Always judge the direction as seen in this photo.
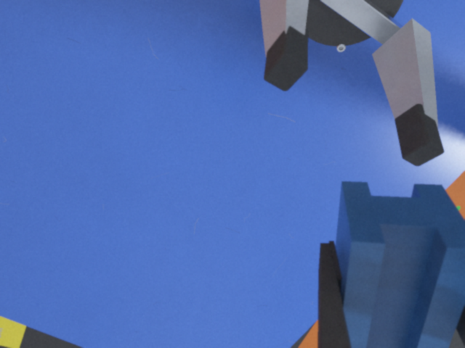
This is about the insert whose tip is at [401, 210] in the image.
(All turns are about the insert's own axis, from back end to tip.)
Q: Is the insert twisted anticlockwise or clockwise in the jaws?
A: Clockwise
